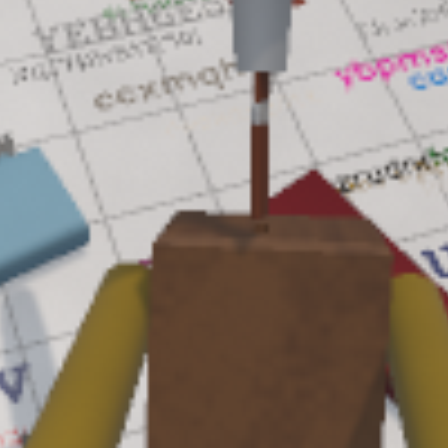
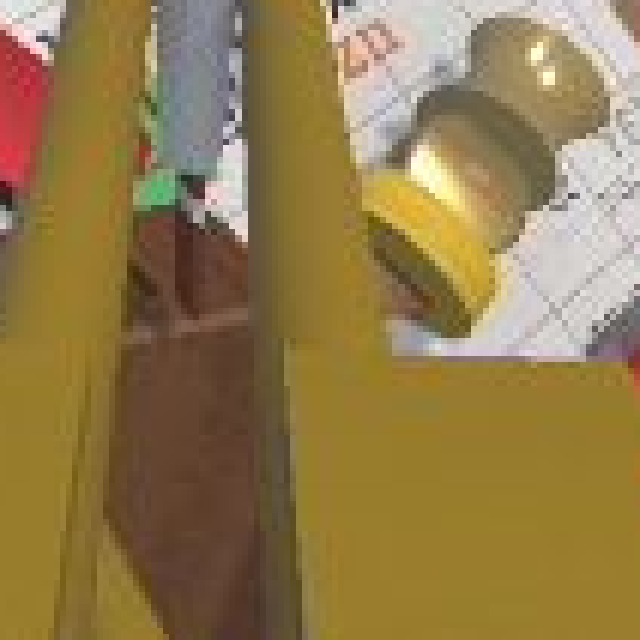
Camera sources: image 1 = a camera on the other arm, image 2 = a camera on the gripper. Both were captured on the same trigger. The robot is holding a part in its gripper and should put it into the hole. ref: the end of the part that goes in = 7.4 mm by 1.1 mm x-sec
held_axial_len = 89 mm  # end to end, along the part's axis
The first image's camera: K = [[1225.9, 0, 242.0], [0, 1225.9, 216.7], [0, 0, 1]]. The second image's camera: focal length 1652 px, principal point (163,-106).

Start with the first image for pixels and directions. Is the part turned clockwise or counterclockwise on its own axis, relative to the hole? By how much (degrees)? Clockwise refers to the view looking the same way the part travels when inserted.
Hard to tell from this view: probably between 20° clockwise and 14° counterclockwise. I'd look again from closer, or from another side.
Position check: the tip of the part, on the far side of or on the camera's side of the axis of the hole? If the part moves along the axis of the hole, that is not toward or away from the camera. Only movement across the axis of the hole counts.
Camera's side
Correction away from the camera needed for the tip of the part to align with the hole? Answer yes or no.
Yes
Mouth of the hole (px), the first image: (260,228)
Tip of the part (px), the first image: (259,217)
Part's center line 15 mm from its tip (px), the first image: (260,91)
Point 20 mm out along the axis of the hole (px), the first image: (267,73)
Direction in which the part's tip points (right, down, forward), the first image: [-0.01, 0.99, 0.11]
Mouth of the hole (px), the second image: (141,280)
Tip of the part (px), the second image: (186,306)
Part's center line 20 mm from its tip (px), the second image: (191,132)
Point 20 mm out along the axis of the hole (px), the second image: (151,115)
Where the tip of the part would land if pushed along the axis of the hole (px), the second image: (185,330)
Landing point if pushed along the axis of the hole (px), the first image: (258,240)
